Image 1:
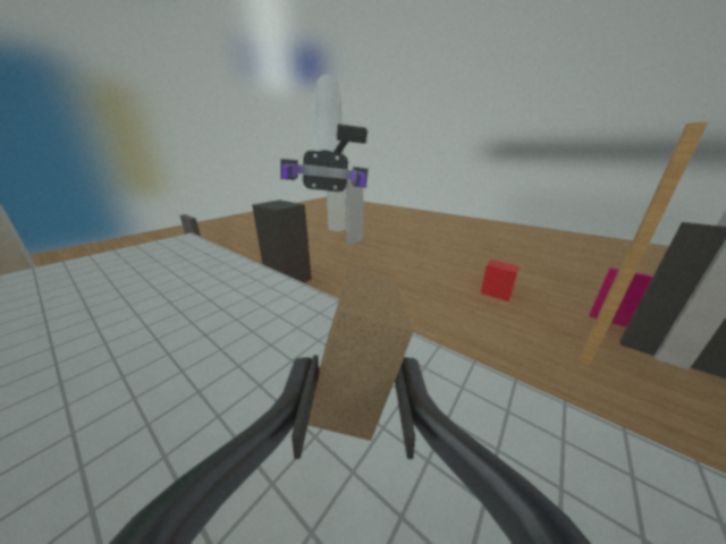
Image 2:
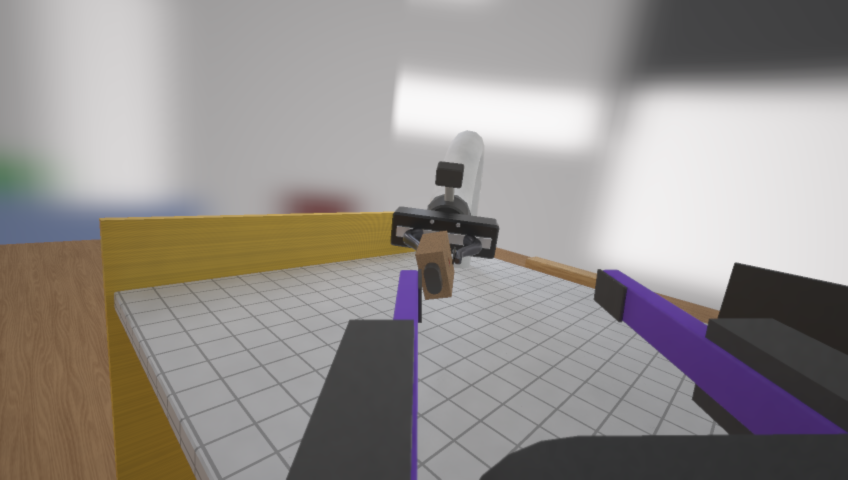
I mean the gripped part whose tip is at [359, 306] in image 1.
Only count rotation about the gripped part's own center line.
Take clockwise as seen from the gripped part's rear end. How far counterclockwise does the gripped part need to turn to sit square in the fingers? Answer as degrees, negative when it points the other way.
17

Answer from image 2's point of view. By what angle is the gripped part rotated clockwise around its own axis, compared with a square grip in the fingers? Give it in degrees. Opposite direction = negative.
-17
